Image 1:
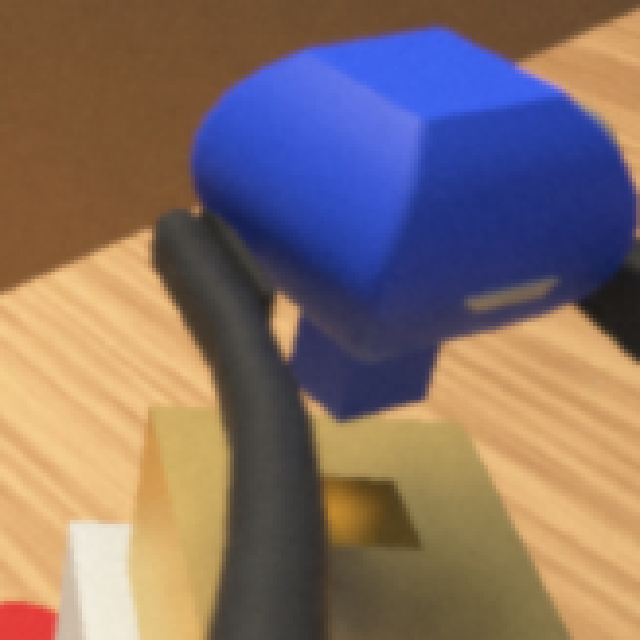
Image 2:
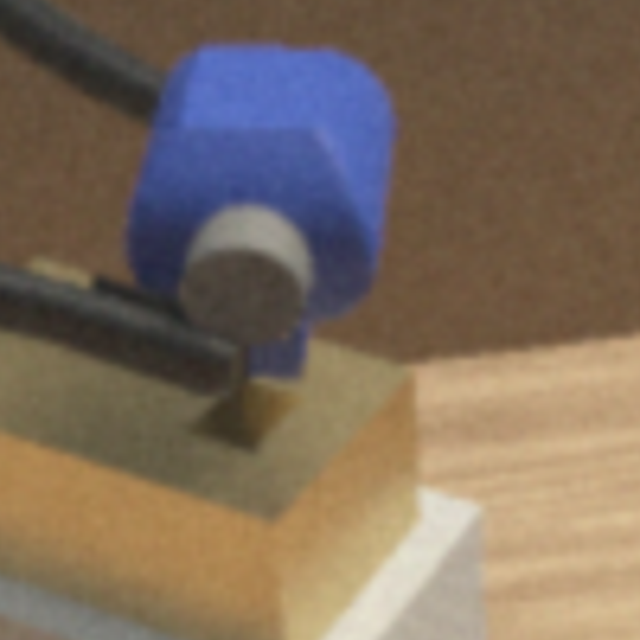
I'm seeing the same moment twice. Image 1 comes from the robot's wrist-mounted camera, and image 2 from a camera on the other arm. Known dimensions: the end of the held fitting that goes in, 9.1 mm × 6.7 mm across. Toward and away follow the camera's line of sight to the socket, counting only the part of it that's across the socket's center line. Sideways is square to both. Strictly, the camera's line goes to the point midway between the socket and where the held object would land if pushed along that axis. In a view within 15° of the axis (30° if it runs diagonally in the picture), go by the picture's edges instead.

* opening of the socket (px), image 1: [345, 509]
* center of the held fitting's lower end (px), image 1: [354, 389]
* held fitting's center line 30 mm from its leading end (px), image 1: [431, 74]
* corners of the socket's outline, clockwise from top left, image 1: [272, 472], [394, 479], [424, 550], [294, 542]
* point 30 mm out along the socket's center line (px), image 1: [417, 220]
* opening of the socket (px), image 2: [245, 414]
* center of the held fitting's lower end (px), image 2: [274, 351]
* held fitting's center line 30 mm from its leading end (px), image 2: [259, 89]
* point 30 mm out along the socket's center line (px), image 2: [219, 161]
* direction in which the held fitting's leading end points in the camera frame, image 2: [-0.01, 0.78, 0.63]
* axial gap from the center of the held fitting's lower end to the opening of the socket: 9.5 mm
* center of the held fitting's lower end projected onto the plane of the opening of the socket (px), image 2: [280, 427]
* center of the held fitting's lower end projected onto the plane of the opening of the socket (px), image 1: [334, 472]

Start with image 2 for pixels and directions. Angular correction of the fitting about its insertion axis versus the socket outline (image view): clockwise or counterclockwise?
clockwise

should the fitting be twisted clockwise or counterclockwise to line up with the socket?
clockwise

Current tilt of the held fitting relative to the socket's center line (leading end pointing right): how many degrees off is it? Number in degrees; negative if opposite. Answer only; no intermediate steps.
-1

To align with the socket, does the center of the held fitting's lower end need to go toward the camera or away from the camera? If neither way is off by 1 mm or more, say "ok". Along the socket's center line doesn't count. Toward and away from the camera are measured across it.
away

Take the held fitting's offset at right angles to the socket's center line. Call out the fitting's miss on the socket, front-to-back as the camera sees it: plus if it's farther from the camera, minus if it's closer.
-2.8 mm

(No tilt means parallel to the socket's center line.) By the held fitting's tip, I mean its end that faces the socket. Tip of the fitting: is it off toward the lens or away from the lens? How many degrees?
Away from the lens, 3°

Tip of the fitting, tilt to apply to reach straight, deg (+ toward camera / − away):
3°

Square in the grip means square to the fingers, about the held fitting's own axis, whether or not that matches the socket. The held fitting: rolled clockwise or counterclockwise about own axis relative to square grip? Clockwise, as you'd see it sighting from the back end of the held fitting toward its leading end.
counterclockwise

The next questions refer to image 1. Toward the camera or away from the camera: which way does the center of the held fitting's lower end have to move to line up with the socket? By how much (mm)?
toward, 4.2 mm

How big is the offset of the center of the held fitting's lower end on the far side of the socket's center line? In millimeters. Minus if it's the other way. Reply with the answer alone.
4.2

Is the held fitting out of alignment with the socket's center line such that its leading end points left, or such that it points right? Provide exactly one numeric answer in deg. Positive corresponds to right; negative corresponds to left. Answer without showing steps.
0
